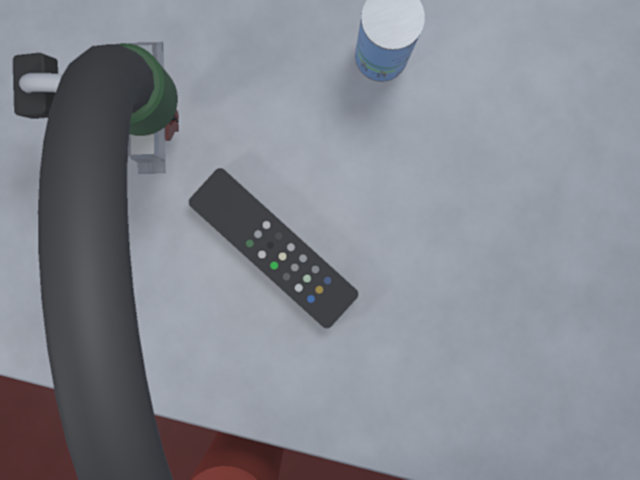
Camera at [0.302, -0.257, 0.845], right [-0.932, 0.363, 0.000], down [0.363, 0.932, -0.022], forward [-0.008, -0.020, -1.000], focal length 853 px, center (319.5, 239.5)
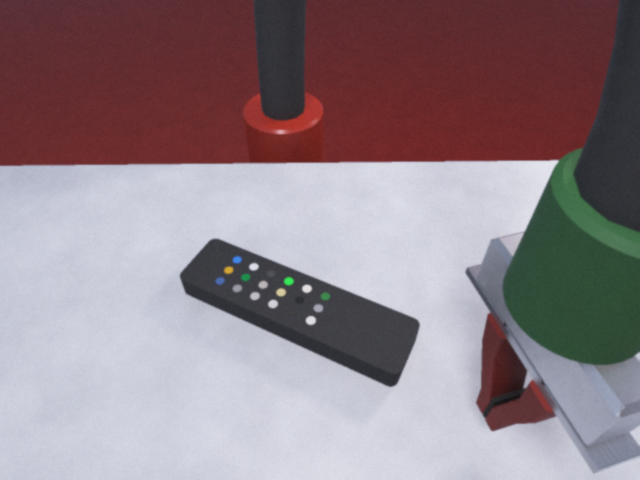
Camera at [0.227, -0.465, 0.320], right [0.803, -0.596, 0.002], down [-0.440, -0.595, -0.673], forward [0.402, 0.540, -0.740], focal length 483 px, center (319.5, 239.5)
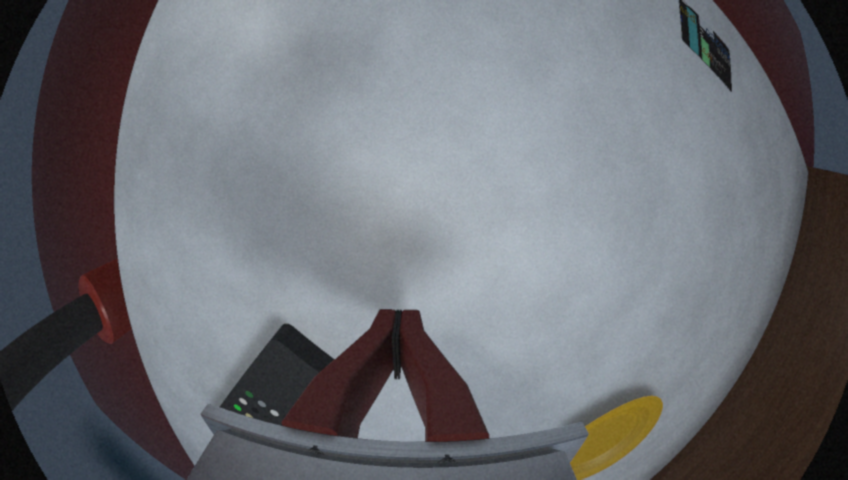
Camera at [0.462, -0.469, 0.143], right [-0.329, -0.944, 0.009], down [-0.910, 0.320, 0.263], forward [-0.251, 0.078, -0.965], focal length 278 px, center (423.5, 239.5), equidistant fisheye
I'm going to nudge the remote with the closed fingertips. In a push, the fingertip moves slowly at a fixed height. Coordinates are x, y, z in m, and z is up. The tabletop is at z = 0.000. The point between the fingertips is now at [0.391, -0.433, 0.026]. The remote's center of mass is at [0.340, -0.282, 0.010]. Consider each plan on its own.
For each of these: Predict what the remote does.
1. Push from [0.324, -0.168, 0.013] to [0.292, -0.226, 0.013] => It slides, and turns counterclockwise by about 20° (seen from above).
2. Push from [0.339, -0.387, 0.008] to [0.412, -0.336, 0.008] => It slides, and turns counterclockwise by about 35° (seen from above).
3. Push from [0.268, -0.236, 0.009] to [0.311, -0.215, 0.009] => It slides, and turns clockwise by about 20° (seen from above).
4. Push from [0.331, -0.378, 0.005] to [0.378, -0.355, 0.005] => It slides, and turns counterclockwise by about 20° (seen from above).
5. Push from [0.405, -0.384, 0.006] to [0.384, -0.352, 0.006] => It slides along with almost no turn.
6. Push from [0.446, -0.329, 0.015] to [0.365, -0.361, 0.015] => It slides, and turns clockwise by about 25° (seen from above).
